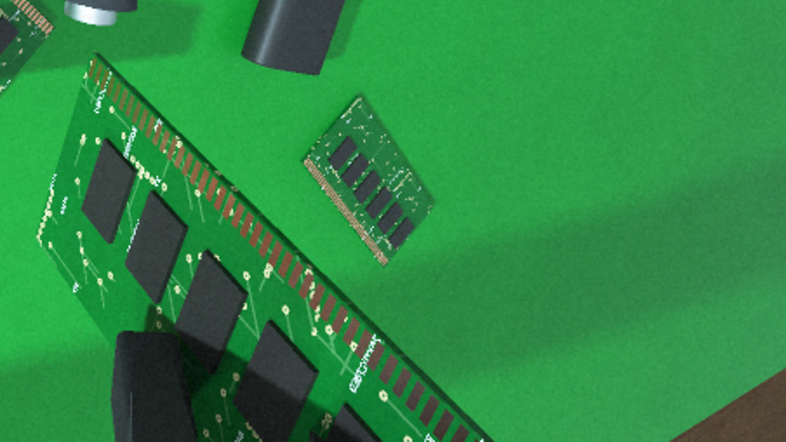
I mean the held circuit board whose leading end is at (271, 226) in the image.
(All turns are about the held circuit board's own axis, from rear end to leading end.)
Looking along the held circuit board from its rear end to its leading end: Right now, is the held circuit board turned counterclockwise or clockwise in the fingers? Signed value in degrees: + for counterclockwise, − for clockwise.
-27
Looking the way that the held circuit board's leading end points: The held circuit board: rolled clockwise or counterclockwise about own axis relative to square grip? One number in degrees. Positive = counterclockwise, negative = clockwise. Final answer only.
-27
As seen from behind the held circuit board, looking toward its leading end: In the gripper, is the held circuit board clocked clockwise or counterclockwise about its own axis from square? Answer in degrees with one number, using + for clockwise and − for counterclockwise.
27
